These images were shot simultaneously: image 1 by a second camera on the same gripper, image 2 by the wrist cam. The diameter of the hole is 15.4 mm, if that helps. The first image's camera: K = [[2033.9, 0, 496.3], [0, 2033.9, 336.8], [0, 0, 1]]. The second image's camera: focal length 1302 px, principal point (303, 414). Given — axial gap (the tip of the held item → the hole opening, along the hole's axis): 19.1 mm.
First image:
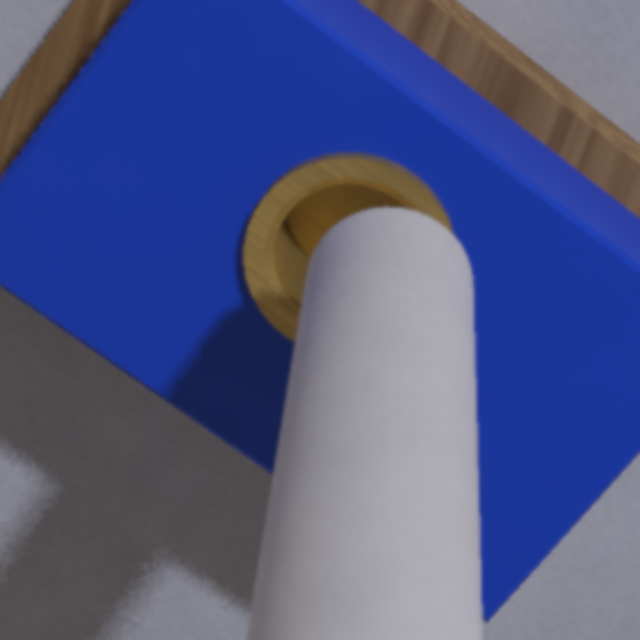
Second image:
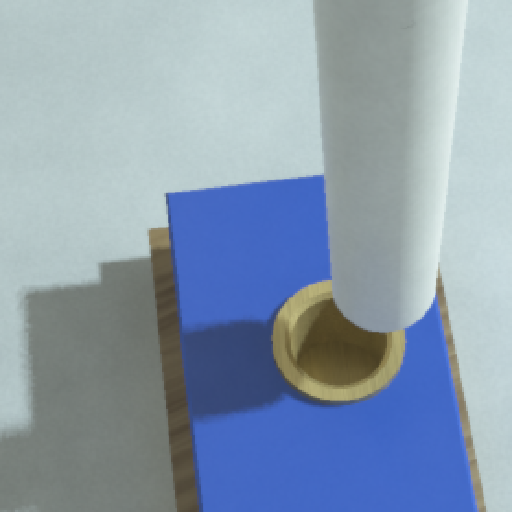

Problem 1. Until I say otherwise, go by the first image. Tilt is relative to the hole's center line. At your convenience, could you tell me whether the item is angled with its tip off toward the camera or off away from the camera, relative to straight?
Toward
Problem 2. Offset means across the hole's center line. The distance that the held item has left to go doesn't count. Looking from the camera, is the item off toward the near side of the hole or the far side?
Near side
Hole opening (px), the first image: (349, 259)
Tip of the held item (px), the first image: (389, 285)
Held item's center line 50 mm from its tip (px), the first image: (369, 570)
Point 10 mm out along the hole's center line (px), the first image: (345, 294)
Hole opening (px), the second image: (338, 338)
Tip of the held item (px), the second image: (383, 284)
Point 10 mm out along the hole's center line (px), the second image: (339, 311)
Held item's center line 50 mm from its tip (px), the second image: (388, 88)
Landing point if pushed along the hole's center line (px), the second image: (377, 339)
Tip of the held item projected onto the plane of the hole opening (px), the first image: (394, 219)
